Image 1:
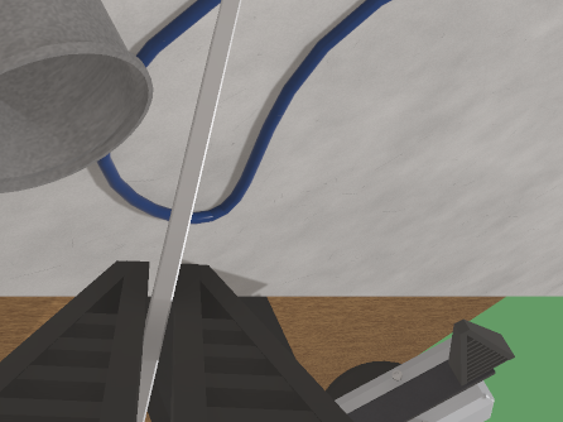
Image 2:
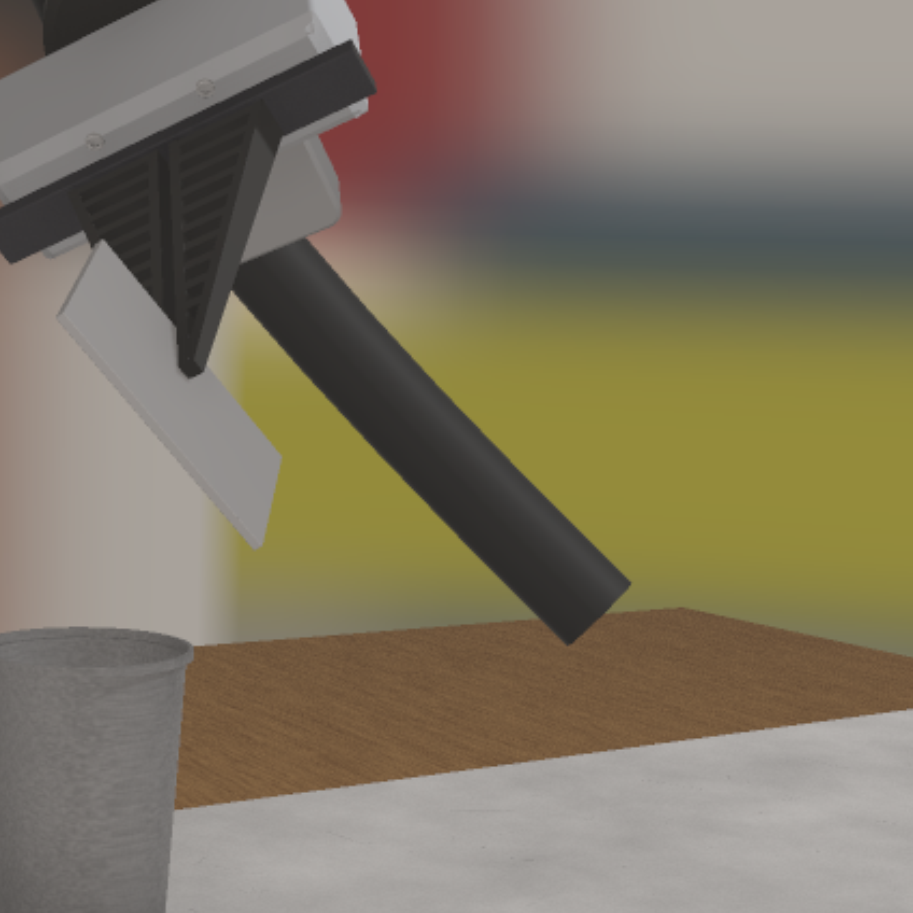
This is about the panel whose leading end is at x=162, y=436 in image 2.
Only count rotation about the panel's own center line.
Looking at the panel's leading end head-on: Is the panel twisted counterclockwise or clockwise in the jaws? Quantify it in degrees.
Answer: 10.1° counterclockwise
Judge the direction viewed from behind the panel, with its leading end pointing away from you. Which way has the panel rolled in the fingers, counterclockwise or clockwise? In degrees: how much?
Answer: 10.1° clockwise
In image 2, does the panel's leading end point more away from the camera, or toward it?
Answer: Toward
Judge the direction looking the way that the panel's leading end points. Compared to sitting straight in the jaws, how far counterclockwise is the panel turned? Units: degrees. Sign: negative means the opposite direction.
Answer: -10.1
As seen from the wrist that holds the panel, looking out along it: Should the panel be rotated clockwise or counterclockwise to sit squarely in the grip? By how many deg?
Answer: 10.1° counterclockwise
